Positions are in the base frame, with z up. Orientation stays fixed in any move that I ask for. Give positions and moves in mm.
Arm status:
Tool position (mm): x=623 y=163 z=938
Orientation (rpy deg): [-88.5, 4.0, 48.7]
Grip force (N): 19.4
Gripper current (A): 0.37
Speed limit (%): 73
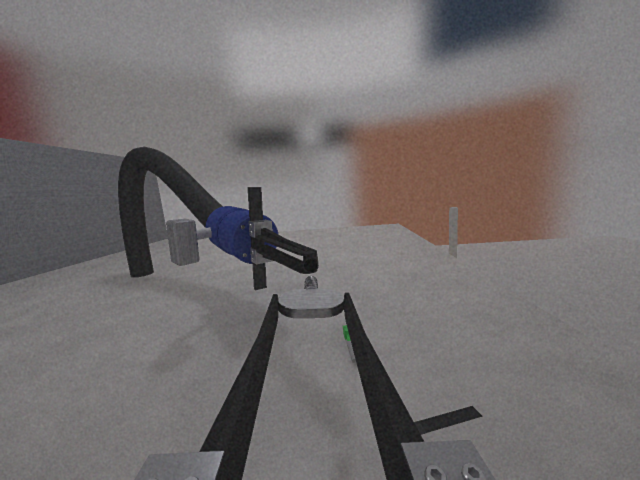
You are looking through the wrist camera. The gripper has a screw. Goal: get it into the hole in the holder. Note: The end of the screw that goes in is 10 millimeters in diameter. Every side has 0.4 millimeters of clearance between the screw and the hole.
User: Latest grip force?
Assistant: 19.4 N
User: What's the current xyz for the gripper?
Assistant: x=623 y=163 z=938
